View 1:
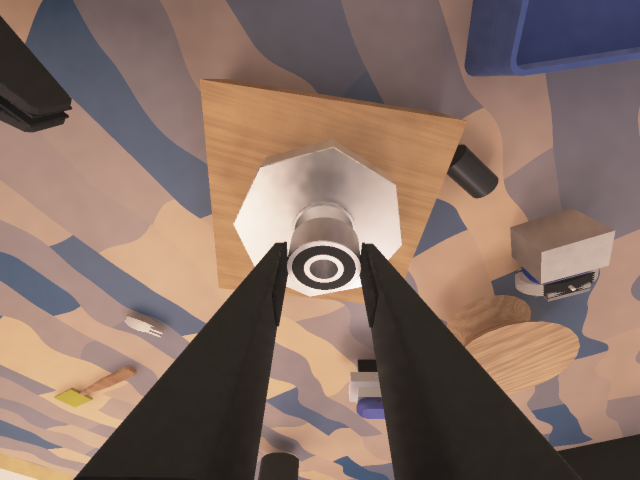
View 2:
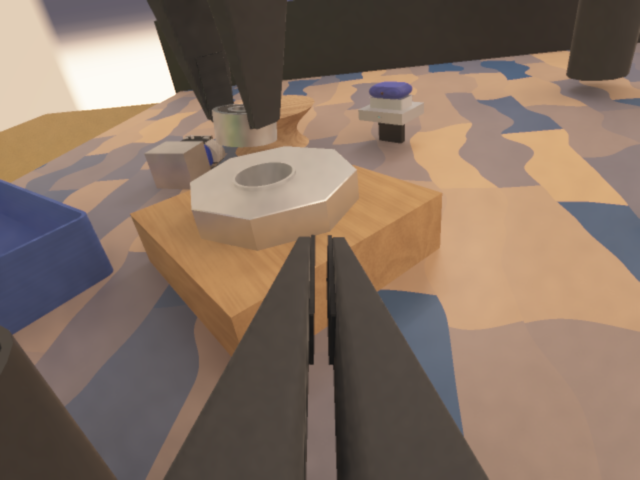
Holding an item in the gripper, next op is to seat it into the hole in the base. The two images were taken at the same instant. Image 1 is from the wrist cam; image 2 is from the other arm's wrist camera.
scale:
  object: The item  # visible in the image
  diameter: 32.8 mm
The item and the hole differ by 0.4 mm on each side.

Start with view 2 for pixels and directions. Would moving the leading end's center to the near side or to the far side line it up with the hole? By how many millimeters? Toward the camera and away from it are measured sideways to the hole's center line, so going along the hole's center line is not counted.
far side, 3 mm
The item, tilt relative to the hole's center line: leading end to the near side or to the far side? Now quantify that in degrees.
near side, 3.2 degrees
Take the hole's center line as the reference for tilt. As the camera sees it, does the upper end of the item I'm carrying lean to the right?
Yes
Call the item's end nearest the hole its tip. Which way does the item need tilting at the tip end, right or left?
Right
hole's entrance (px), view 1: (323, 232)
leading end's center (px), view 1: (324, 245)
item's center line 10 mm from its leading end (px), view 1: (324, 259)
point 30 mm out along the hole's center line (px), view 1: (324, 264)
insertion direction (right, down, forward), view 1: [0.01, -0.53, 0.85]
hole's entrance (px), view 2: (263, 173)
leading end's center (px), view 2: (246, 139)
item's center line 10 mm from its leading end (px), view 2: (245, 120)
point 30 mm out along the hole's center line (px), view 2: (253, 122)
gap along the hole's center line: 22 mm
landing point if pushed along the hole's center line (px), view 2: (255, 177)
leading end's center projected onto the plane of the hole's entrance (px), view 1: (324, 223)
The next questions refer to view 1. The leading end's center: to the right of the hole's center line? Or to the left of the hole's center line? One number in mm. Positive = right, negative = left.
0
